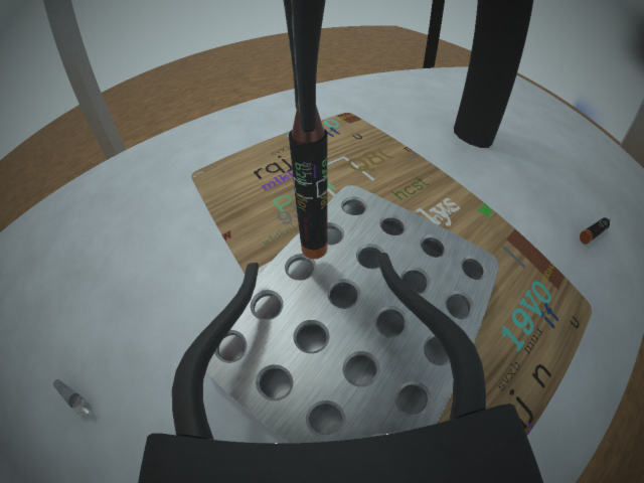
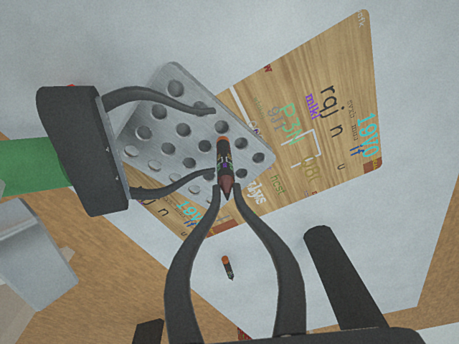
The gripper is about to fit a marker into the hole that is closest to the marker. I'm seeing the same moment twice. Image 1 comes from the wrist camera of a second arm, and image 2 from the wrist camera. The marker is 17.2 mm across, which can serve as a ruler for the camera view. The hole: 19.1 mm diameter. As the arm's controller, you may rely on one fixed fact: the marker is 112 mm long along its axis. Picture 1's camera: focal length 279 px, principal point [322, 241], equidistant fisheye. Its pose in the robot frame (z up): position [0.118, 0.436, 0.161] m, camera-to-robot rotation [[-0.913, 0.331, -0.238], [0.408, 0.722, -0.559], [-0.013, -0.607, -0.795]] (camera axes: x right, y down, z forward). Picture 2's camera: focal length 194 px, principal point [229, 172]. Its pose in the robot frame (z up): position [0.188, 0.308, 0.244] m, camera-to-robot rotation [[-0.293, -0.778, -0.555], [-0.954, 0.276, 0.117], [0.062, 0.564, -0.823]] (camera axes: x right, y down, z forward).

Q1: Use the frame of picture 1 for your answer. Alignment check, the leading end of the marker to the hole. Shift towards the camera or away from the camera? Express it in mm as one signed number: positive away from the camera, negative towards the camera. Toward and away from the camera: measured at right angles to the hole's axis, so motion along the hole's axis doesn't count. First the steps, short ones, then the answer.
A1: Picture 1: leading end at [314, 249], hole at [300, 266]
Picture 2: leading end at [222, 141], hole at [221, 128]
Let g be the gap along the axis, d the offset away from picture 1's camera, and s the offset to the right in picture 1
s ≈ 10.8 mm
In picture 1 it looks 10.1 mm out along the axis: 0.54 g + 0.84 d - 0.04 s = 10.1
In picture 2 it looks -0.2 mm across the axis (right is positive): 1.0 d - 0.06 s = -0.2
Solving: g = 18.8 mm, d = 0.4 mm
Answer: -0.4
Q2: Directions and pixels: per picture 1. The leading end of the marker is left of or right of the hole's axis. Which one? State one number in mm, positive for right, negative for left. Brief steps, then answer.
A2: Leading end at [314, 249], hole at [300, 266]
Gap along the axis ≈ 18.8 mm
Pushed straight in, it lands at [315, 264]
Its miss has a component of 15.1 px right
Scale that way ≈ 1.4 px/mm
Offset = 15.1 / 1.4 = 10.8 mm
Answer: 10.8
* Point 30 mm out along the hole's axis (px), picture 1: [296, 241]
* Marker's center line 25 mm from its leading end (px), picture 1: [313, 224]
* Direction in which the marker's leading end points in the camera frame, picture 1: [0.01, 0.61, 0.79]
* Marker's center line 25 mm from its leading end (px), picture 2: [223, 150]
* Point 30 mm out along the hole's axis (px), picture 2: [222, 137]
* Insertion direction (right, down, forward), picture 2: [-0.06, -0.56, 0.82]
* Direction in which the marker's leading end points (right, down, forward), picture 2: [-0.06, -0.56, 0.82]
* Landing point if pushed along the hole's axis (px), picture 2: [222, 135]
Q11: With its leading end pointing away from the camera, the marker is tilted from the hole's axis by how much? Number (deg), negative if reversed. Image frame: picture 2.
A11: 0
